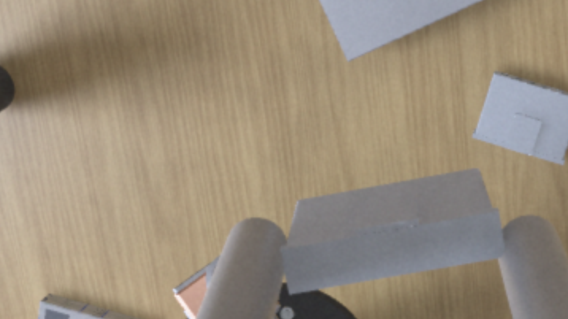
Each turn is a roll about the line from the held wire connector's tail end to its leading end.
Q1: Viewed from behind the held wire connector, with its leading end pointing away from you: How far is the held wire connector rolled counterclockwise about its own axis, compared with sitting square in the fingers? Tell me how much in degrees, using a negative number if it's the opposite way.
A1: 10

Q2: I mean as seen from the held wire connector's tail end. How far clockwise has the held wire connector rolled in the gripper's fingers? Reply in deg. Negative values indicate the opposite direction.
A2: -10
